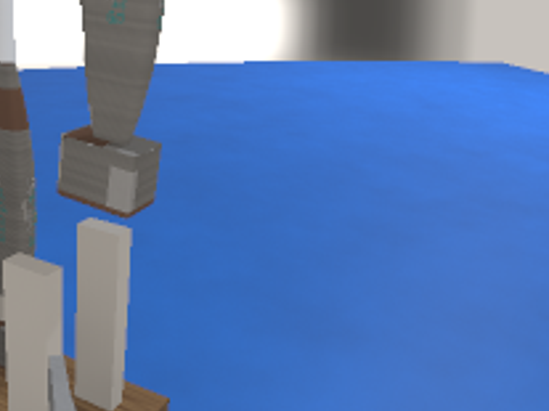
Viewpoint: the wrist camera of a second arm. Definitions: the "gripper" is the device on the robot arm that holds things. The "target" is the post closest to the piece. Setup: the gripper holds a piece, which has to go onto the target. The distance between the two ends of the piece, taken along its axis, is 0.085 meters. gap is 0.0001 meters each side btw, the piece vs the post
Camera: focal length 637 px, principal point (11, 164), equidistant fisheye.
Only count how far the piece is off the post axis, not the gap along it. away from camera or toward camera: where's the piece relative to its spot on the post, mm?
toward camera, 4 mm

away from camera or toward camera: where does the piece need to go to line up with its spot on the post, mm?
away from camera, 4 mm
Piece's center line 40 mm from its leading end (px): (122, 15)

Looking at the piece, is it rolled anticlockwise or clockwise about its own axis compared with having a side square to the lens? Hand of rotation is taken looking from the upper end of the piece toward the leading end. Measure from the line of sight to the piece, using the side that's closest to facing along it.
Clockwise
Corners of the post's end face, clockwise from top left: (77, 223), (90, 217), (131, 228), (118, 235)
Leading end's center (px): (105, 198)
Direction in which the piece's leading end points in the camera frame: [-0.04, 0.93, 0.36]

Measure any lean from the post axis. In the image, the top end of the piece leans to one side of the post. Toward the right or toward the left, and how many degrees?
Toward the right, 4.6°

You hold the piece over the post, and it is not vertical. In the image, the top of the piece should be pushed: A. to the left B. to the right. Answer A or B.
A
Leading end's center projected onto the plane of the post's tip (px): (104, 232)
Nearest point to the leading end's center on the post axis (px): (104, 192)
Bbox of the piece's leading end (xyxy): [55, 179, 155, 220]
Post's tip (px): (104, 226)

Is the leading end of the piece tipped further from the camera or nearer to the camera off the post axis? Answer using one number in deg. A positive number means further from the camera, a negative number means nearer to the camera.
3.6

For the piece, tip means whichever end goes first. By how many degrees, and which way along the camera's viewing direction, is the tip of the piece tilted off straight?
3.6° away from the camera
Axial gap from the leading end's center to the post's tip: 8 mm
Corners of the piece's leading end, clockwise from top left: (55, 194), (86, 179), (155, 203), (127, 220)
